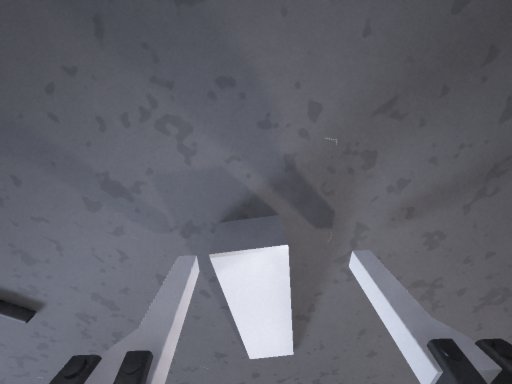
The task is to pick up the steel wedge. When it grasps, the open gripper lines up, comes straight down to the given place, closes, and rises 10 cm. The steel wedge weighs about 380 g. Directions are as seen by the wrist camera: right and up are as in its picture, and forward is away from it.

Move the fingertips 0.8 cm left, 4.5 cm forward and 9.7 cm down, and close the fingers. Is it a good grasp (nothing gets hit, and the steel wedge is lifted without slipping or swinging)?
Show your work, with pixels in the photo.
Open fingertips: (205, 379) and (309, 374)
Their height above the table: 1.1 cm
Way in: clear.
Between the pads: nothing. They close 4.6 cm to the side of it.
Answer: No

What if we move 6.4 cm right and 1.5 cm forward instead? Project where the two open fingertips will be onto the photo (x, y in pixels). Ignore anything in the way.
(321, 253) and (451, 249)

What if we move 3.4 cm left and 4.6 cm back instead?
(2, 331) and (301, 320)

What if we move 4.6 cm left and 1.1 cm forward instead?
(117, 256) and (254, 251)

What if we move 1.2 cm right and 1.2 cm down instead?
(223, 288) and (374, 282)
